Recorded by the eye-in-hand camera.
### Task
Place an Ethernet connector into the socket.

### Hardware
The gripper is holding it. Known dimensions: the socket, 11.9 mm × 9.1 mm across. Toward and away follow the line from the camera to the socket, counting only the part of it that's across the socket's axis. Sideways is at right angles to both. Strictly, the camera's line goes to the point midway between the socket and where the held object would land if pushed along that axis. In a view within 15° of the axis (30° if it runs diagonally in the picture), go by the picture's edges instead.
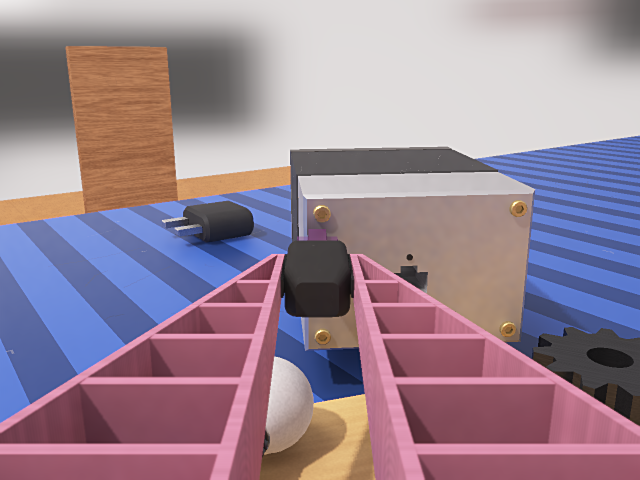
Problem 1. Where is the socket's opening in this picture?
(408, 283)
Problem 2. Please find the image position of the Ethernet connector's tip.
(317, 247)
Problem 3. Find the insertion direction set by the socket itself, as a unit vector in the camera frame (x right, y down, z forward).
[-0.08, -0.27, 0.96]
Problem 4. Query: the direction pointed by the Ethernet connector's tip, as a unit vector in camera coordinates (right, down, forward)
[0.00, -0.27, 0.96]
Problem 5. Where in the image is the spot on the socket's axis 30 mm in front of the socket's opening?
(434, 323)
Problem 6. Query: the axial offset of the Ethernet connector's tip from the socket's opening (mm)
6 mm
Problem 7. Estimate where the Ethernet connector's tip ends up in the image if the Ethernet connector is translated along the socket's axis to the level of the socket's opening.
(315, 241)
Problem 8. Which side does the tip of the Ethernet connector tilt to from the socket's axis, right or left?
right
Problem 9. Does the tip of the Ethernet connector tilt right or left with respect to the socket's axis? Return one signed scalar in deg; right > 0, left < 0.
4
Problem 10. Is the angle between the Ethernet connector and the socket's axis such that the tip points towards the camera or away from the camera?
away
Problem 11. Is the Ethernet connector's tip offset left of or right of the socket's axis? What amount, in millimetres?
left, 20 mm
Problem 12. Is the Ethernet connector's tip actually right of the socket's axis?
no
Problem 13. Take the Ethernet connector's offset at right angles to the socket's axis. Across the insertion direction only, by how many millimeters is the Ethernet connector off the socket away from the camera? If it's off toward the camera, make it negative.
-25 mm
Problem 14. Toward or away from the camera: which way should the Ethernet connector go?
Away from the camera
